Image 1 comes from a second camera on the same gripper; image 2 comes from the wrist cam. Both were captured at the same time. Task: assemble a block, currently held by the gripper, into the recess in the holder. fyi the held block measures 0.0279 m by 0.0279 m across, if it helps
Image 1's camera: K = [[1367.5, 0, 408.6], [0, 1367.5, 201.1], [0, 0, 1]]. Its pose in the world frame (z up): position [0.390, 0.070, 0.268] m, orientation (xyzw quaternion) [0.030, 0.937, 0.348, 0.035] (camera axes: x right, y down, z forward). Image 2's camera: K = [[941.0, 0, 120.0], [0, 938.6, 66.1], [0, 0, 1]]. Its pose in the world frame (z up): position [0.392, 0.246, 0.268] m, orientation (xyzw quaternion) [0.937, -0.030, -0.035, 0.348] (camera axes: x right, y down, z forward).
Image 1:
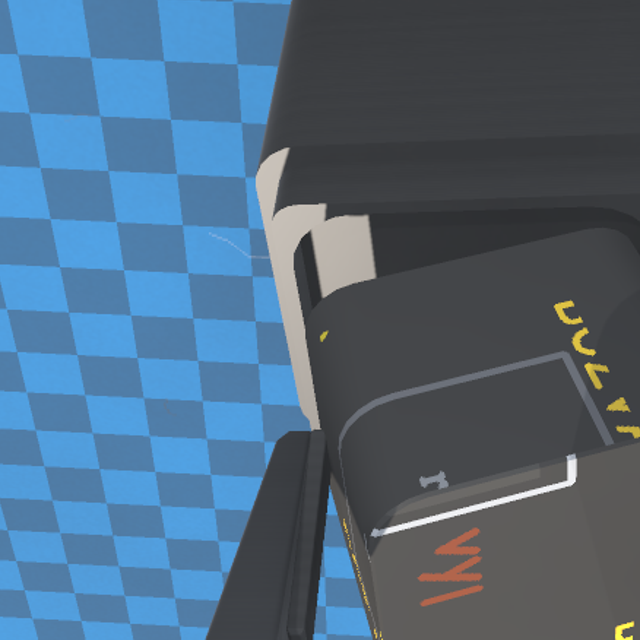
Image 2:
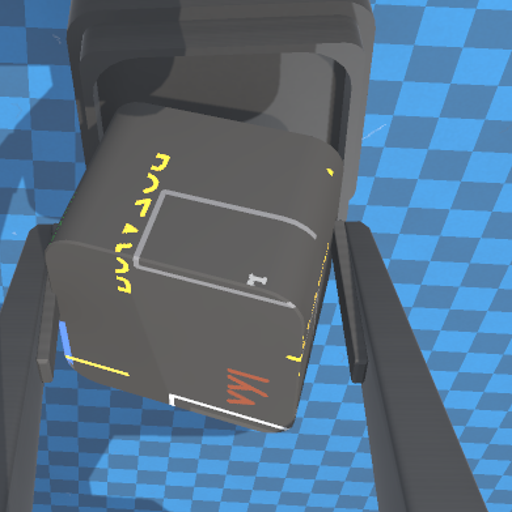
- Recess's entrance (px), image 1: [480, 341]
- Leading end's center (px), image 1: [477, 375]
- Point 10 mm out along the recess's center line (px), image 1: [479, 428]
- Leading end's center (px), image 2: [224, 196]
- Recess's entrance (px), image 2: [221, 147]
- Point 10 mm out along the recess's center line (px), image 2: [224, 207]
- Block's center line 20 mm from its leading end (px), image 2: [176, 330]
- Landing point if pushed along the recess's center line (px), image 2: [222, 160]
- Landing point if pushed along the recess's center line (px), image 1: [477, 323]
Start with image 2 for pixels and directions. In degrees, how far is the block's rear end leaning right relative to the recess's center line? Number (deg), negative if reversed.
-18
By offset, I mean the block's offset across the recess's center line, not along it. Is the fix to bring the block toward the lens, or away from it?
Toward the lens, 2.3 mm.
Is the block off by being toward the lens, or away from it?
Away from the lens, 2.3 mm.
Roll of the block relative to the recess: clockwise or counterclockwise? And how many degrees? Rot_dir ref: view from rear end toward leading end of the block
Clockwise, 1°
